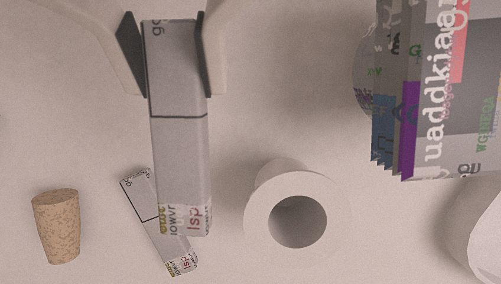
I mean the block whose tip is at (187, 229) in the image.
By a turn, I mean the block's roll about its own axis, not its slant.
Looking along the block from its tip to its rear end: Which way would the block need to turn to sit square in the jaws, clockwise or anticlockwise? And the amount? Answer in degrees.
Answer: clockwise, 6°
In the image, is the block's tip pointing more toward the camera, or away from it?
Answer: away
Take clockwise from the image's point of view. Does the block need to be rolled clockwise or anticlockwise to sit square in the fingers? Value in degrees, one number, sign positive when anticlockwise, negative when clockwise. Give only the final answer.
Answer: 6
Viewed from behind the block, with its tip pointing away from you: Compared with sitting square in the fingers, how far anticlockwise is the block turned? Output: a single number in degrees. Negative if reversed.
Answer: -6
